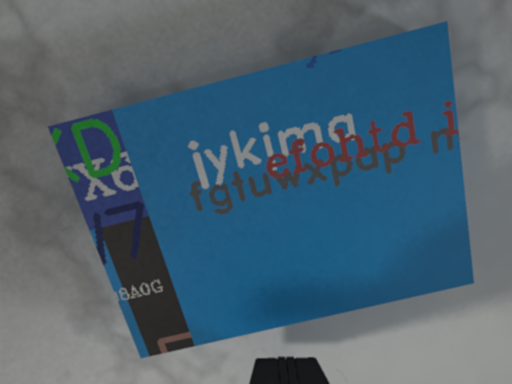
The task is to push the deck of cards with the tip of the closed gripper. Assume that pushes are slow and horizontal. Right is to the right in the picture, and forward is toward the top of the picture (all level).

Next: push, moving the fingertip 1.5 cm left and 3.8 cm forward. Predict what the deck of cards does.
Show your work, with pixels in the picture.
The push goes from (285, 367) to (232, 252).
In the picture, it goes mostly up.
The center of mass is at (273, 199).
The push's line passes left of the center of mass.
Pushing up, left of the center of mass, turns it clockwise.
Answer: It slides, and turns clockwise by about 20° (seen from above).

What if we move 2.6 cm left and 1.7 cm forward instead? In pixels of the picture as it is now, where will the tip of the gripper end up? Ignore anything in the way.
(198, 318)

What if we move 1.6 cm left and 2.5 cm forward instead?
(231, 295)
